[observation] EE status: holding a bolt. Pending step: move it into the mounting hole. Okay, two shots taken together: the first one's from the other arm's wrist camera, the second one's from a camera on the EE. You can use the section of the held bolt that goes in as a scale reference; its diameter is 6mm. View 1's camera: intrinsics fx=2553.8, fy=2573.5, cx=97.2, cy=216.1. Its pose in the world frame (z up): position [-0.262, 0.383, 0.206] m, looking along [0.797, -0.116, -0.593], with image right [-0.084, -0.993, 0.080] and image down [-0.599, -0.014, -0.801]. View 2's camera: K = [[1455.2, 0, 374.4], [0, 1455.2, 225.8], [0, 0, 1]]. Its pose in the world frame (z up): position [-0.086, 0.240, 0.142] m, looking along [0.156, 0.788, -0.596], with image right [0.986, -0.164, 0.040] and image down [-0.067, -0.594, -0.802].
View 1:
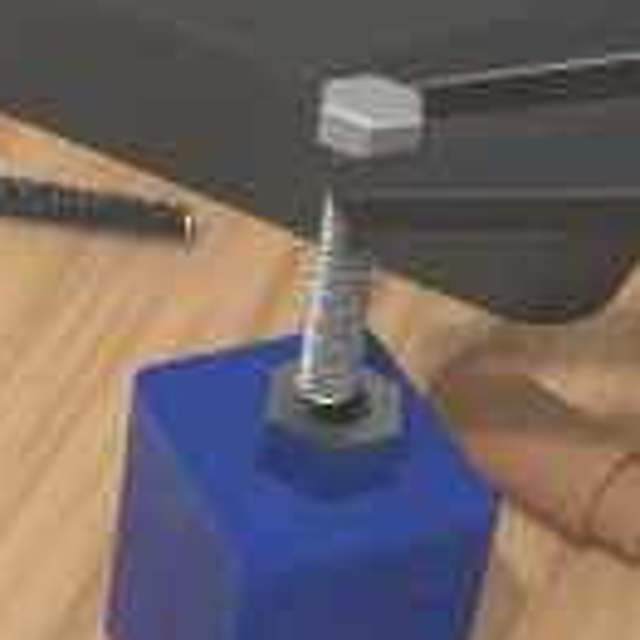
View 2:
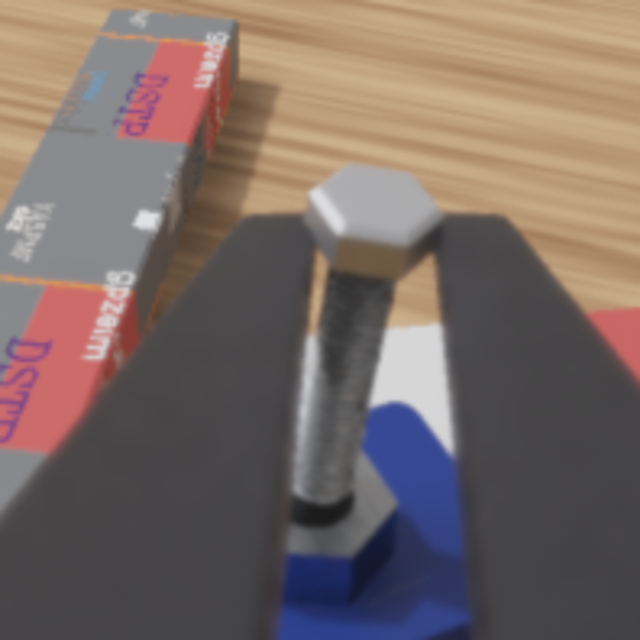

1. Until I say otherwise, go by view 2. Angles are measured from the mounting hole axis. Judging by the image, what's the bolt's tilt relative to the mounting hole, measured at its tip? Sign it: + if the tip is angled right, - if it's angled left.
-7°
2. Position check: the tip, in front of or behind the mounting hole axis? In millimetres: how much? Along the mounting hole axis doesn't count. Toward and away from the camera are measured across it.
behind, 1.1 mm
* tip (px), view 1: (324, 388)
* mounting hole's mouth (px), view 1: (334, 400)
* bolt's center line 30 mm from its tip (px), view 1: (370, 118)
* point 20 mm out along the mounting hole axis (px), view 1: (363, 239)
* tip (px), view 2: (320, 480)
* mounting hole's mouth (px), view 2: (314, 497)
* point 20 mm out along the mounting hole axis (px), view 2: (318, 330)
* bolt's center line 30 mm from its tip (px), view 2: (373, 220)
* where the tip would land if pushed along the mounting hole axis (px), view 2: (320, 488)
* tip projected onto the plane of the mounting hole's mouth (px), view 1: (323, 396)
